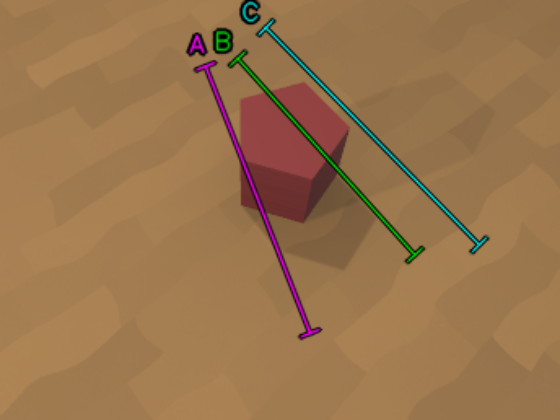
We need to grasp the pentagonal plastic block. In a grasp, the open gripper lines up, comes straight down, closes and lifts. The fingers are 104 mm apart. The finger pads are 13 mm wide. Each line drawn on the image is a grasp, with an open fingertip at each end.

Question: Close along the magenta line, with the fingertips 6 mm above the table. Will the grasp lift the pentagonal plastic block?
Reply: Yes.
